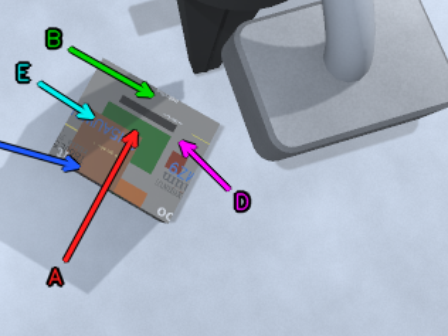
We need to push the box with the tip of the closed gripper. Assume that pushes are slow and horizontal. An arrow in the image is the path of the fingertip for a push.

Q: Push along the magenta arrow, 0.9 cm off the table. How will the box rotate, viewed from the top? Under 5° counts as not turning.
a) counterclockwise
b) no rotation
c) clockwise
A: a
